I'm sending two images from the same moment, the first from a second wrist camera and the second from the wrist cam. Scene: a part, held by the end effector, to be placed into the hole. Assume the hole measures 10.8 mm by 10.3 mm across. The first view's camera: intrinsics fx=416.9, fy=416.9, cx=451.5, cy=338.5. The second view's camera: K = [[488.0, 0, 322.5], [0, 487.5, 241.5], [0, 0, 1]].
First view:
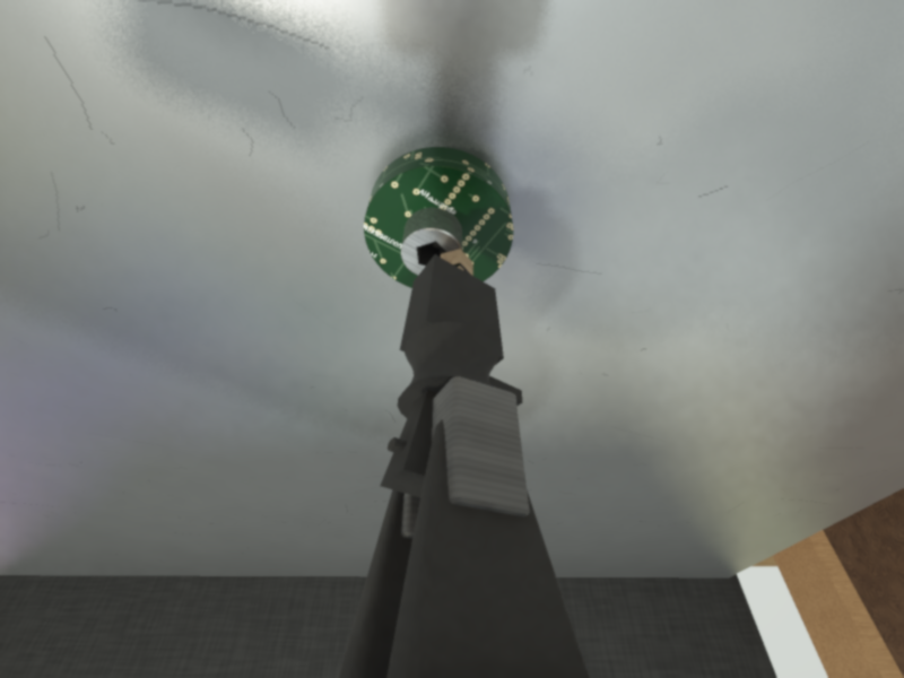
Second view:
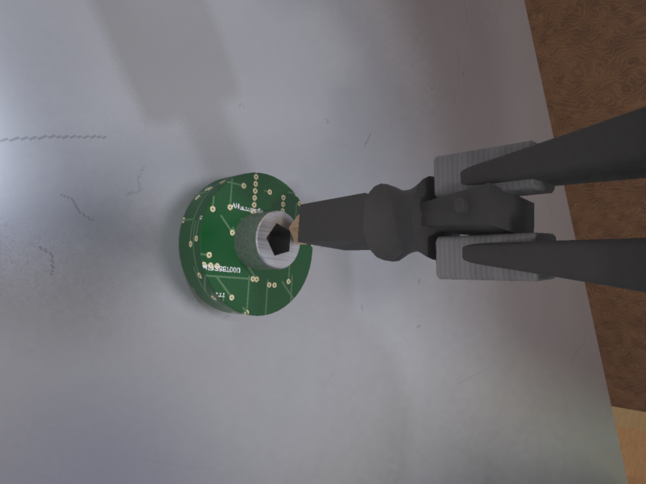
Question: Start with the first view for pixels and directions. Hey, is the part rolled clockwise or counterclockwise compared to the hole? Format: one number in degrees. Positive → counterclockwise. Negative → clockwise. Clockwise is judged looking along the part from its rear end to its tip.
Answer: -1

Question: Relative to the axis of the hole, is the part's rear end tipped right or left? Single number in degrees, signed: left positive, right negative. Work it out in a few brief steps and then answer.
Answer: Tip at (455, 261)
30 mm back along its center line: (452, 332)
If it were straight, that would be at (454, 333)
The difference has a component of 1.9 px left
At about 3.82 px/mm, that's 1.9 / 3.82 = 0.5 mm
Its rear end leans asin(0.5 / 30) = 1° that way, so its tip points right
So: 1

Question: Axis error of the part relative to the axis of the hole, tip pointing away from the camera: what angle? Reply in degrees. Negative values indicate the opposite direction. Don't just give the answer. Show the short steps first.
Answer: If it were straight, the part would be seen about 38° from end-on
It's seen about 37° from end-on
Its rear end leans 38 - 37 = 1° towards the camera, so its tip points away from the camera
So: 1

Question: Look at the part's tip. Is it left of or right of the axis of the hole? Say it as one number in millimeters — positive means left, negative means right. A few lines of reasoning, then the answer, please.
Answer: Tip at (455, 261), hole at (431, 255)
Gap along the axis ≈ 2.9 mm
Pushed straight in, it lands at (455, 256)
Its miss has a component of 23.7 px right
Scale that way ≈ 3.19 px/mm
Offset = 23.7 / 3.19 = 7.4 mm
So: -7.4
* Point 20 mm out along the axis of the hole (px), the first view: (428, 299)
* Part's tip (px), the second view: (300, 230)
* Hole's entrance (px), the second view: (279, 239)
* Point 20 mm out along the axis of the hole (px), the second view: (323, 237)
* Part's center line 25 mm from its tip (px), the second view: (356, 225)
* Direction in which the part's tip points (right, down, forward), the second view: [-0.71, 0.04, 0.70]
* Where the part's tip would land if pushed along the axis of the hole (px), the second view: (294, 230)

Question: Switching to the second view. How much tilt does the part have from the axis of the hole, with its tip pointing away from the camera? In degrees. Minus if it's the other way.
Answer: 1

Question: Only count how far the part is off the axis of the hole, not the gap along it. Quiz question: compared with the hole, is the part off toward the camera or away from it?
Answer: Away from it
